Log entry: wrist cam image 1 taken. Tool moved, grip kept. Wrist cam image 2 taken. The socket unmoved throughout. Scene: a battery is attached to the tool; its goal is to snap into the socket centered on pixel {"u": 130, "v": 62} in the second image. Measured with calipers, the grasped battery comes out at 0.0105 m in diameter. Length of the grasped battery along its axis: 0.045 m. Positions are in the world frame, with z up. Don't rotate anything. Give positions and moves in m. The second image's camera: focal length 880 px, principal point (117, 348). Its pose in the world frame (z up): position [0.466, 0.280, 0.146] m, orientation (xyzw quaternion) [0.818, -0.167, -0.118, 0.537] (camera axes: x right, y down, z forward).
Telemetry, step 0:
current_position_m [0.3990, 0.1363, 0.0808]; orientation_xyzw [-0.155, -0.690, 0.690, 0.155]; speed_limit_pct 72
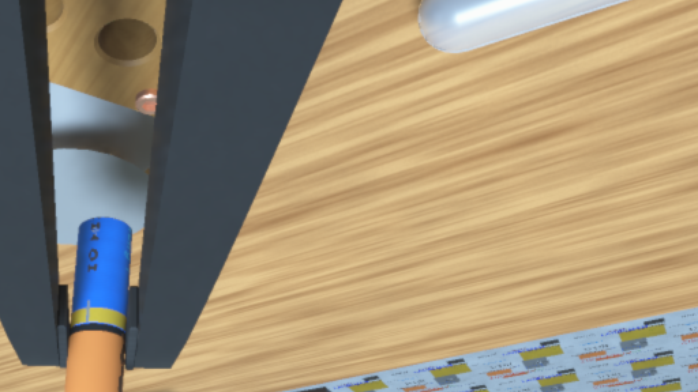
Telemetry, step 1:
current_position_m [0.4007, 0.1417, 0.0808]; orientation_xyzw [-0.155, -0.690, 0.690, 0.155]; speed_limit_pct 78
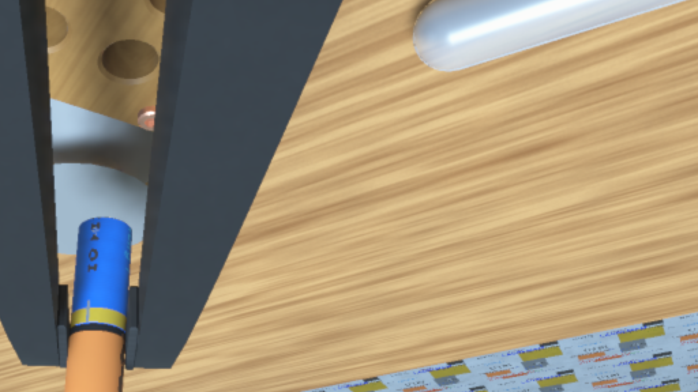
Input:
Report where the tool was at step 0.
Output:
[0.3990, 0.1363, 0.0808]
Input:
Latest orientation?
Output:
[-0.155, -0.690, 0.690, 0.155]
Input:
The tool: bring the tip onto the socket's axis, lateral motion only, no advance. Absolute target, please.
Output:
[0.4071, 0.1453, 0.0808]
